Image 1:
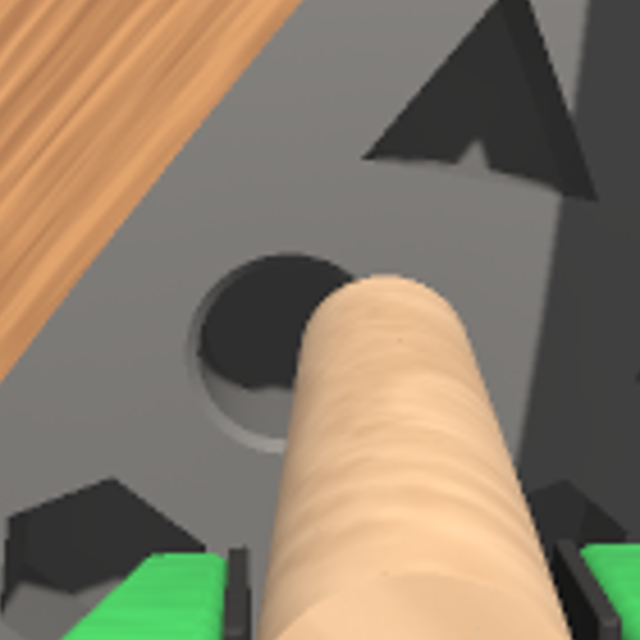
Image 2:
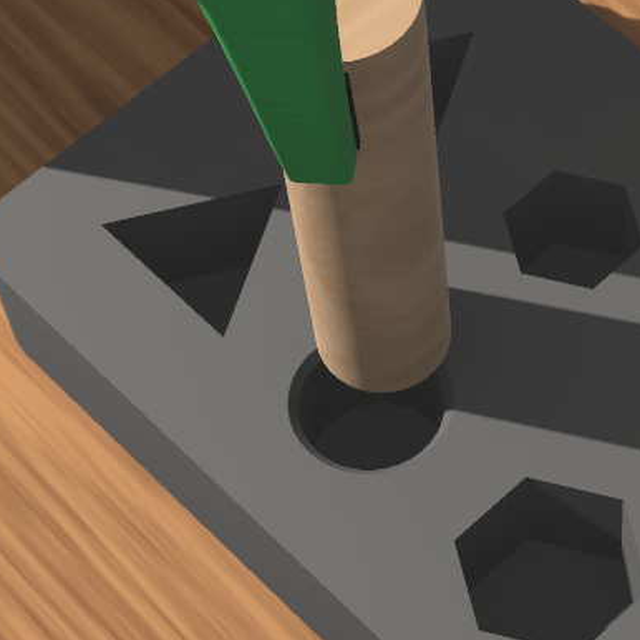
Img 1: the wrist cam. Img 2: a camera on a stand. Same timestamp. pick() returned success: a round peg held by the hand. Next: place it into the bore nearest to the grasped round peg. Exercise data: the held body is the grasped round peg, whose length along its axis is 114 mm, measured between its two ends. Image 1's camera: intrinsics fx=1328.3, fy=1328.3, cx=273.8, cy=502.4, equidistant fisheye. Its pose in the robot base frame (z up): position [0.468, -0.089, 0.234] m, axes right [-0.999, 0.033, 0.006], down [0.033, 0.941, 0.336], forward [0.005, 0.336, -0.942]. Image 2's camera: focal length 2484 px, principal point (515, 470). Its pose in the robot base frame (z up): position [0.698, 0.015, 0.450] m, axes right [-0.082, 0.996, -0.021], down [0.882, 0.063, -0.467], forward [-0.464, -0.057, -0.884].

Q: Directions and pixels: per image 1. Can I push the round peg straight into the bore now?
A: Not yet. Swing the round peg's tail end 4 deg right, pivoting on its tip. Shift the round peg 15.0 mm left. Then slide it straight in.
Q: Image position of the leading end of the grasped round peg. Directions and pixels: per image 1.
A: (384, 360)
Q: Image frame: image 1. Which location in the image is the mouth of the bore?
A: (288, 355)
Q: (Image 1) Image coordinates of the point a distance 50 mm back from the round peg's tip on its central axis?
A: (394, 463)
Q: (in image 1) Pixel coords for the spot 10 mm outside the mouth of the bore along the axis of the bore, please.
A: (289, 371)
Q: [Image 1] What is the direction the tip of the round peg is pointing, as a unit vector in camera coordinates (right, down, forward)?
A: [0.06, -0.35, 0.94]
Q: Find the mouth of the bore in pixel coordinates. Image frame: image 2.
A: (370, 400)
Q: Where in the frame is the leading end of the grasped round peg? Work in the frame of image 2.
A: (383, 331)
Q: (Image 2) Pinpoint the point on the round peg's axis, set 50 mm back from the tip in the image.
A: (365, 200)
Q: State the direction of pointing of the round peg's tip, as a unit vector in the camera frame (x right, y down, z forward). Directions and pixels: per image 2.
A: [0.01, 0.41, 0.91]
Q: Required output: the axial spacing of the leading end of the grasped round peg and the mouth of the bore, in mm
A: 1.0 mm
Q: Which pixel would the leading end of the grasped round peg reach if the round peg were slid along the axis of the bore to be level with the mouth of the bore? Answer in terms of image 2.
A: (383, 334)
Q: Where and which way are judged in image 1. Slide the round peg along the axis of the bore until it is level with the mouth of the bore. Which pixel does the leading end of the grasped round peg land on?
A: (384, 358)
